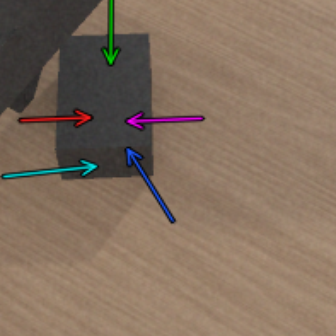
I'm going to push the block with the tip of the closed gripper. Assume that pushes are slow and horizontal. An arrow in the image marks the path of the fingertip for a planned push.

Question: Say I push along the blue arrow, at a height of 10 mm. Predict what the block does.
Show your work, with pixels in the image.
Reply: The push goes from [172, 221] to [128, 149].
In the image, it goes mostly up.
The center of mass is at [106, 105].
The push's line passes through the center of mass.
Pushing up, through the center of mass, slides it with almost no turn.
Answer: It slides along with almost no turn.
